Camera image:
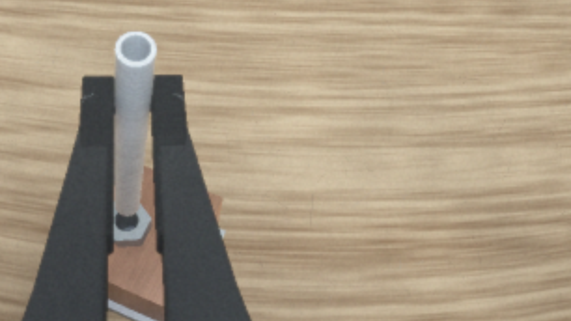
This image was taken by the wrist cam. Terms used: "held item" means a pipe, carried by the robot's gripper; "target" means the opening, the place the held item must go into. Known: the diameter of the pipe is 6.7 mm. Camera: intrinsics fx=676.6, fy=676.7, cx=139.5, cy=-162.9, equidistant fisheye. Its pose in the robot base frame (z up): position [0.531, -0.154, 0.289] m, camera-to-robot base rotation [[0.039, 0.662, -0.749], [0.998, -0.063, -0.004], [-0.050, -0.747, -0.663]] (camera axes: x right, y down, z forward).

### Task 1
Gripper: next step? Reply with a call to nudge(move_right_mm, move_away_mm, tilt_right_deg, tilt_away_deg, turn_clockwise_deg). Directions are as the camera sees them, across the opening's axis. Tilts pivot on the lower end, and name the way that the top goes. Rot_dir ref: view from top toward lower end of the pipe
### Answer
nudge(-1.2, 5.3, -4, 1, 0)

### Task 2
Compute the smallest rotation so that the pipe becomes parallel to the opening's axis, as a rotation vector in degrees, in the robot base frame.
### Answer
[5, 0, 0]

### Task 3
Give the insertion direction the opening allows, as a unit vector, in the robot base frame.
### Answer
[0.00, 0.00, -1.00]

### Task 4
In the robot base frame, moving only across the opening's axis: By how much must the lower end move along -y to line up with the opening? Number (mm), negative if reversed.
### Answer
2.2
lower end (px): (127, 204)
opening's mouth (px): (126, 220)
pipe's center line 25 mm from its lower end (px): (128, 175)
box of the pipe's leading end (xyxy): [114, 193, 139, 216]
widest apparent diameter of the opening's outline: 24 px
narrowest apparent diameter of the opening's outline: 22 px
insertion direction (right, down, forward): [0.05, 0.75, 0.66]
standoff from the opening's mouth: 32.9 mm
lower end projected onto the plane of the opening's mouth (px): (134, 234)
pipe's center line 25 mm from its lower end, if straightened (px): (120, 174)
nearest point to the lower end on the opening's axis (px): (118, 188)
